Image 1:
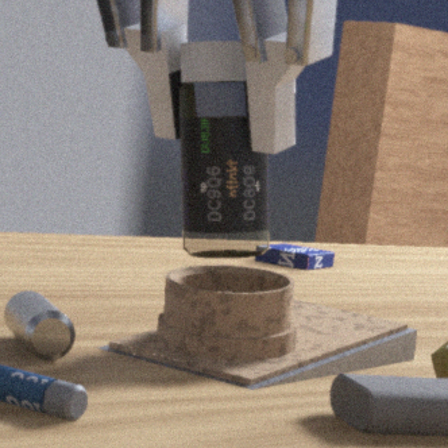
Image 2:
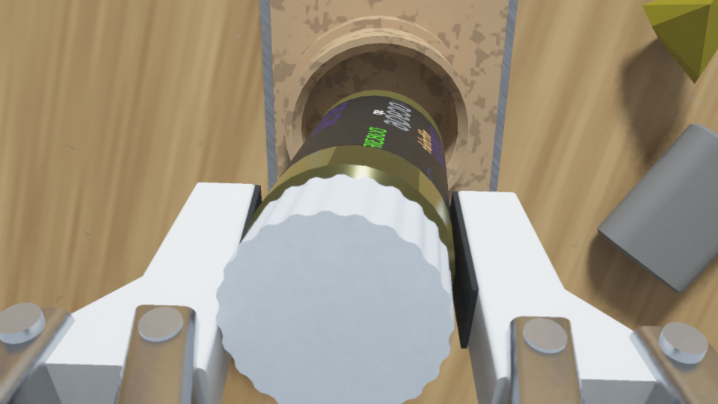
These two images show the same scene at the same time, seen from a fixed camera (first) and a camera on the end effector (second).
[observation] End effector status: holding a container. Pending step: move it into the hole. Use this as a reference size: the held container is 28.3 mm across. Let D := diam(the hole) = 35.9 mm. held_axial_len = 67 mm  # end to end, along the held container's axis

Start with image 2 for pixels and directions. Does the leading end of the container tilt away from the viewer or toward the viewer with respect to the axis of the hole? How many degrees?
Away, 2°

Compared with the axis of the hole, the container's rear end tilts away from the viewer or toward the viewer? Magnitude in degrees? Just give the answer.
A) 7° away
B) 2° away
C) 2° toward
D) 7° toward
C

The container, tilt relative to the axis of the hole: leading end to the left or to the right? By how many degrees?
Right, 6°

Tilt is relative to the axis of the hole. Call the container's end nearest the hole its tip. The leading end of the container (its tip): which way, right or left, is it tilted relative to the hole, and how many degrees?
Right, 6°

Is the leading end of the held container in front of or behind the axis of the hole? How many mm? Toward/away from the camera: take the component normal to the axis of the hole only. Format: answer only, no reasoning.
Behind, 2.1 mm
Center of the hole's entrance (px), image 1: (230, 278)
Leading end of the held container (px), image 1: (226, 254)
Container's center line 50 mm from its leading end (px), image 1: (223, 97)
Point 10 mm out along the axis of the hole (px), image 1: (231, 248)
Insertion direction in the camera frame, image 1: [-0.05, 0.95, 0.30]
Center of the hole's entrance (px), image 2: (379, 133)
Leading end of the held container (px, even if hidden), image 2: (377, 154)
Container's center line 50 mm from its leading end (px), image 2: (350, 255)
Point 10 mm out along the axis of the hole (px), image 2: (381, 146)
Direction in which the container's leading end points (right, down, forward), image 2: [0.10, -0.35, 0.93]
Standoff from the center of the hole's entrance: 8.4 mm
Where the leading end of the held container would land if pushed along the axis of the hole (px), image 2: (376, 142)
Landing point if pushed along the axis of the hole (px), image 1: (224, 279)

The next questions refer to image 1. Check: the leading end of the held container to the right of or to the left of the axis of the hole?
Left

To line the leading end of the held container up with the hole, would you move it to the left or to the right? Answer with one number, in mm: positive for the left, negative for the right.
-1.8
